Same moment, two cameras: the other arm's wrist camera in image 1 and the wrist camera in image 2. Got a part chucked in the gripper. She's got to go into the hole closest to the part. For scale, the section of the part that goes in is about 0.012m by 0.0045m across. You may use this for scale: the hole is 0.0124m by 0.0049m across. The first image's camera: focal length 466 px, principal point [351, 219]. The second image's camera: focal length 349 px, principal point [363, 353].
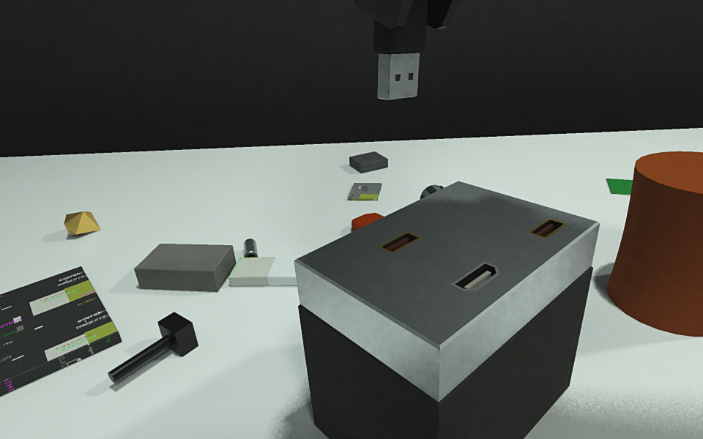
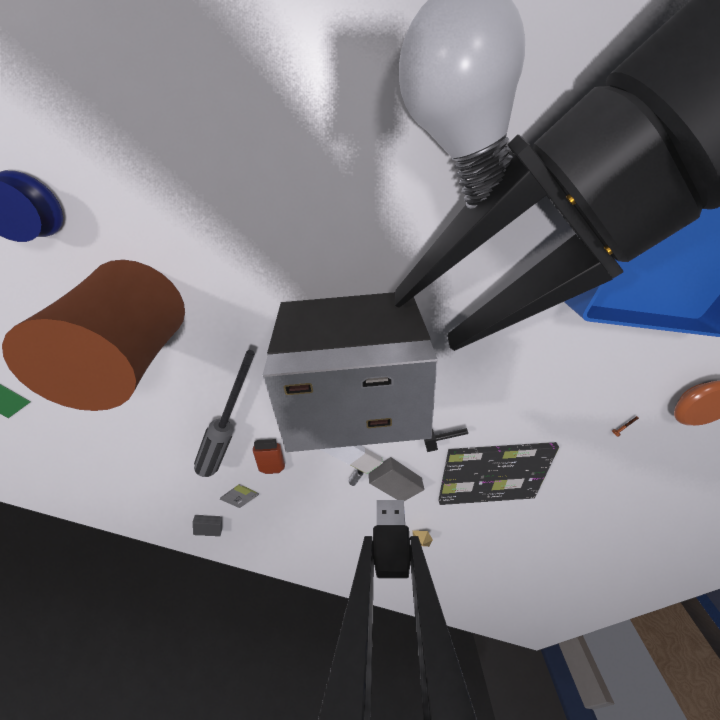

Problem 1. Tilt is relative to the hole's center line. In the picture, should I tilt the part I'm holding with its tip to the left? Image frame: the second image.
Yes
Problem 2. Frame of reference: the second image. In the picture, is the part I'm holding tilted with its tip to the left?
No
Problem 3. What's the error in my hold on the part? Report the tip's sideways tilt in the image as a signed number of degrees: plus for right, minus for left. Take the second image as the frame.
6°
